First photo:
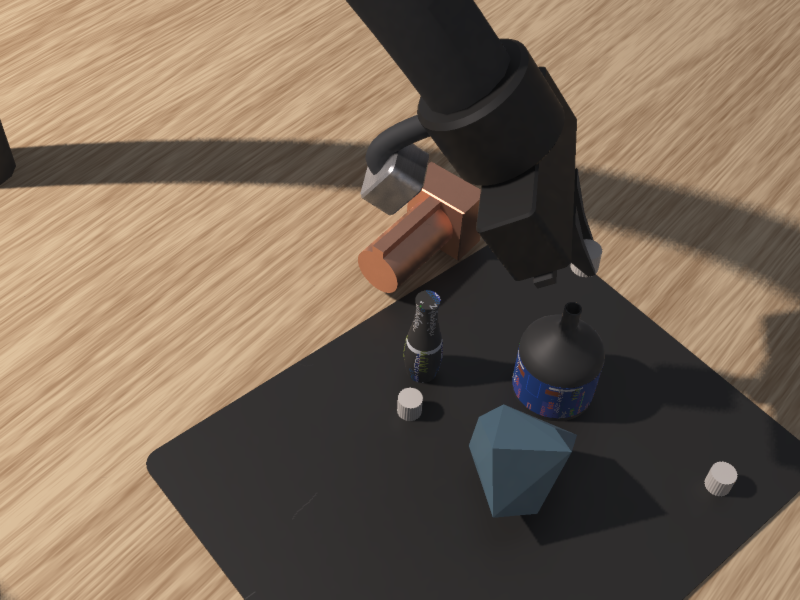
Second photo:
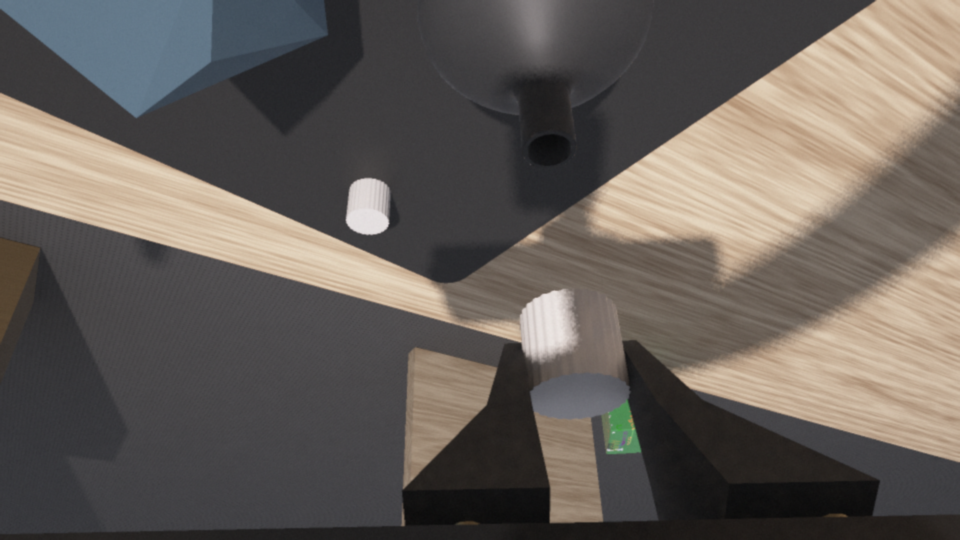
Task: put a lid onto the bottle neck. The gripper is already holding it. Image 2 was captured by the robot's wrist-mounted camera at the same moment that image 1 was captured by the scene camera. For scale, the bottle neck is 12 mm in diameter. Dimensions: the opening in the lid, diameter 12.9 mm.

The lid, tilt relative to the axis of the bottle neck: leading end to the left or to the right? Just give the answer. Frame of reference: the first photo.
right
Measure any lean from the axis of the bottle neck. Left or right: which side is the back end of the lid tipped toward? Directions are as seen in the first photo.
Left
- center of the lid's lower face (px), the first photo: [584, 266]
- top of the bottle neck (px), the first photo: [573, 308]
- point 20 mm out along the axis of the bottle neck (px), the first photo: [578, 289]
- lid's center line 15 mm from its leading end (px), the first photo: [587, 250]
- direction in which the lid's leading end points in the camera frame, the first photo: [0.00, 0.65, 0.76]
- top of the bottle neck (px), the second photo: [549, 150]
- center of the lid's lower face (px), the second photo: [567, 316]
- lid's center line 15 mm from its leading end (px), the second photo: [577, 389]
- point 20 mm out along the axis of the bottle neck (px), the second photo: [557, 222]
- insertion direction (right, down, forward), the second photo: [-0.02, -0.83, 0.56]
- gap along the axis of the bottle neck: 42 mm
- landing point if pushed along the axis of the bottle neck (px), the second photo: [549, 150]
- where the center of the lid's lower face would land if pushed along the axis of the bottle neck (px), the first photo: [573, 308]
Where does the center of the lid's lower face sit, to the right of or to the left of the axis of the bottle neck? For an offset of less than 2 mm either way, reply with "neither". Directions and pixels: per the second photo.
neither
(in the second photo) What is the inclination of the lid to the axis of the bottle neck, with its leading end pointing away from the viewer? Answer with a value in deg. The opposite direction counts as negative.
2
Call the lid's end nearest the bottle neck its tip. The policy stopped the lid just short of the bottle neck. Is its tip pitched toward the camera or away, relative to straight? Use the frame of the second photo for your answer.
Its tip is pitched away from the camera.
